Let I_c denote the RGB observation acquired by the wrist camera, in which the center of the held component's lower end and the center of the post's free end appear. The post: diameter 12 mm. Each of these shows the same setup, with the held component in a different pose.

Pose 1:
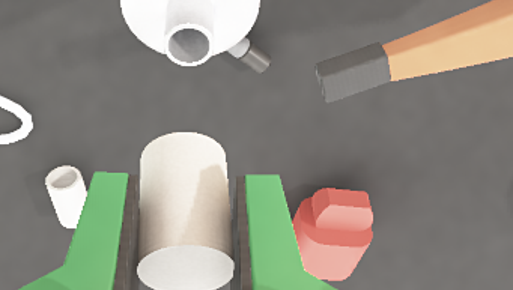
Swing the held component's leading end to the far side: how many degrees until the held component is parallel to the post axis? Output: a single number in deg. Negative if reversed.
4.5
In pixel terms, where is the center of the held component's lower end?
x=183, y=159

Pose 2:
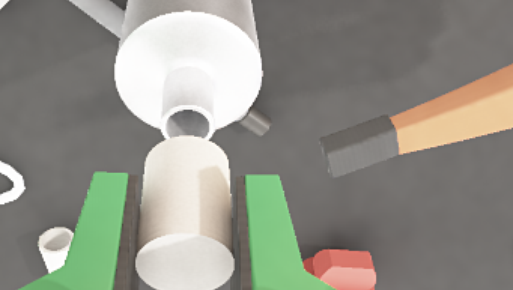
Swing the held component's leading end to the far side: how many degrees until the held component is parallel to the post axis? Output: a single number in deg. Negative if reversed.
-0.3
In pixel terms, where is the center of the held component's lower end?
x=186, y=167

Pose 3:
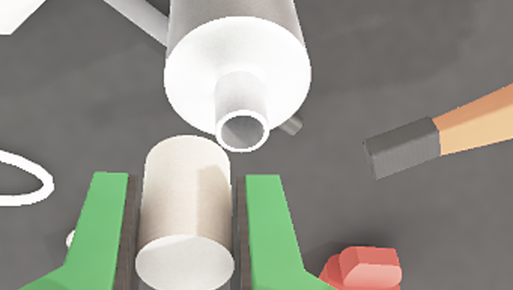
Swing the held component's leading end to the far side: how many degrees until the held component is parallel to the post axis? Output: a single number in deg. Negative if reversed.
0.0
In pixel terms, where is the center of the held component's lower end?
x=187, y=166

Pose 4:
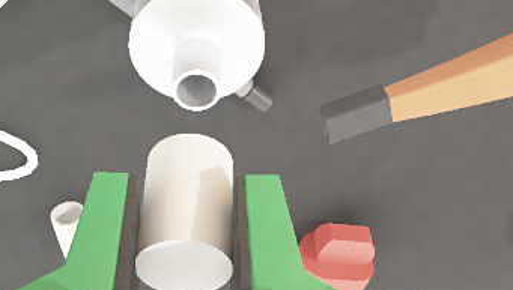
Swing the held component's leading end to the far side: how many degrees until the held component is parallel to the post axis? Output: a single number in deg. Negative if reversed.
3.7
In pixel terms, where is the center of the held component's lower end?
x=190, y=162

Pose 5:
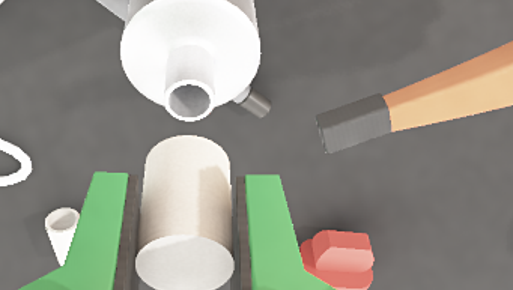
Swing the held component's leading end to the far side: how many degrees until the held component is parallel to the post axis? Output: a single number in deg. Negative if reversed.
0.0
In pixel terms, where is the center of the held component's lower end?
x=187, y=166
